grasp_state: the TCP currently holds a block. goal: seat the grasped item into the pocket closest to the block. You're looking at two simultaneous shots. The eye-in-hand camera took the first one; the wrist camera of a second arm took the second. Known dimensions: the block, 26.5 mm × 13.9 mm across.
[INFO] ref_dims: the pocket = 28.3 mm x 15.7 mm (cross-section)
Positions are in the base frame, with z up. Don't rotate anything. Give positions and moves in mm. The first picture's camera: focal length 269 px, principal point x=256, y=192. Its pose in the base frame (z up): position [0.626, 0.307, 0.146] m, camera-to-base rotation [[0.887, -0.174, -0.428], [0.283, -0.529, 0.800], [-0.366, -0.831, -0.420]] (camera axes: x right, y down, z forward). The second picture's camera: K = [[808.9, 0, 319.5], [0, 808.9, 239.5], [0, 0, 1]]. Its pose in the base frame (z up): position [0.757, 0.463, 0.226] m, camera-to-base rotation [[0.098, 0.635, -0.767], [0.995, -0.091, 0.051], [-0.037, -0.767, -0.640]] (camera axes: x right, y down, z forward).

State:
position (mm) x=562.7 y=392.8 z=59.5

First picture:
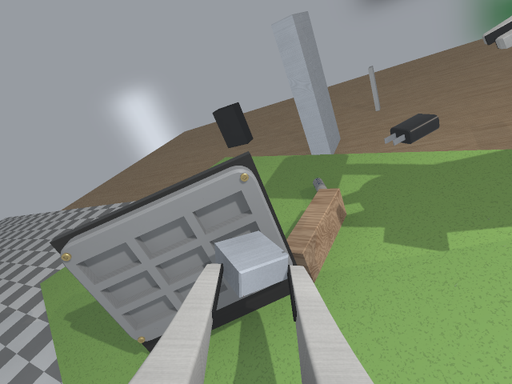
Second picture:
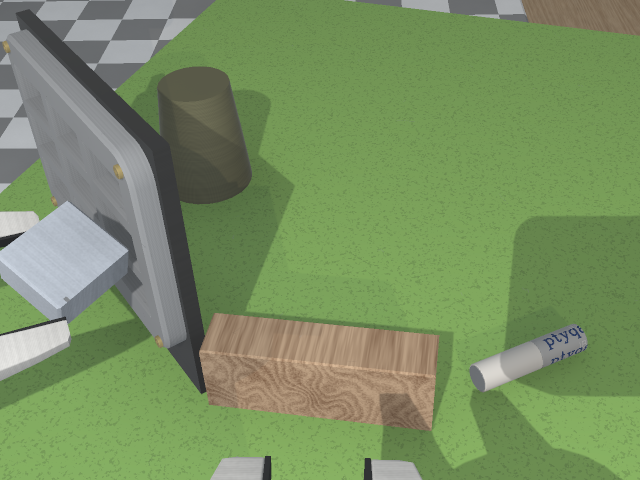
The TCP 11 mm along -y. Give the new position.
x=562.7 y=381.8 z=59.5
